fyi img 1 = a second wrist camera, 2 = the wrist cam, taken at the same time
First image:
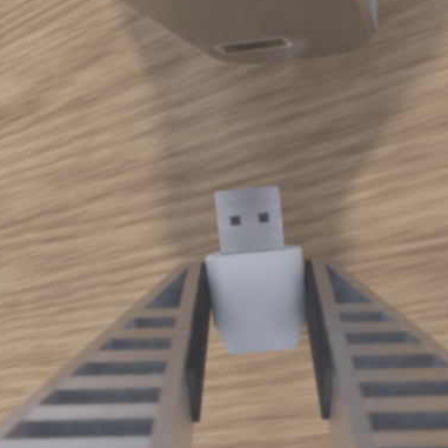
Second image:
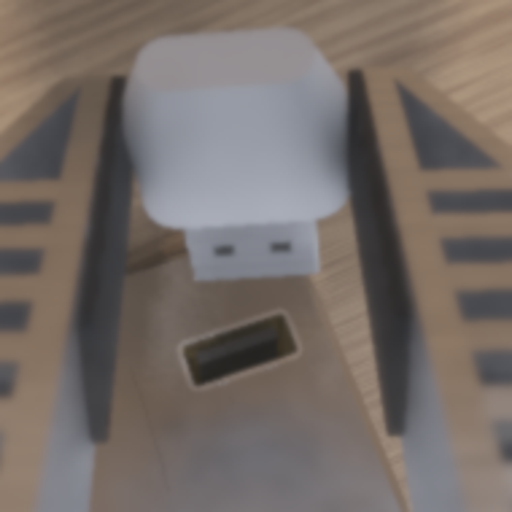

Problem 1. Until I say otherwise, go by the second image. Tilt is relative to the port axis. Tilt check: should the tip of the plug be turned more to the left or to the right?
left
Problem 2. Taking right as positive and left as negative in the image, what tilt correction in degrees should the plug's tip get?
-4°
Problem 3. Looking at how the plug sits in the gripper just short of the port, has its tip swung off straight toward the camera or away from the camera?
Its tip has swung 3° toward the camera.
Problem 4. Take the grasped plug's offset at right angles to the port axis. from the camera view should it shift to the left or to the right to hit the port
to the left
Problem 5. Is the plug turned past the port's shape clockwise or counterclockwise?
clockwise
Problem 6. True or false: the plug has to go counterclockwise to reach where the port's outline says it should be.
True.
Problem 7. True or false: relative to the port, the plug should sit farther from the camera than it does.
True
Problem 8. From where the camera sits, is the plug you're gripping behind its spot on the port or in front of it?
In front
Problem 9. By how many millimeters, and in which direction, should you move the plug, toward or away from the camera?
1.5 mm away from the camera
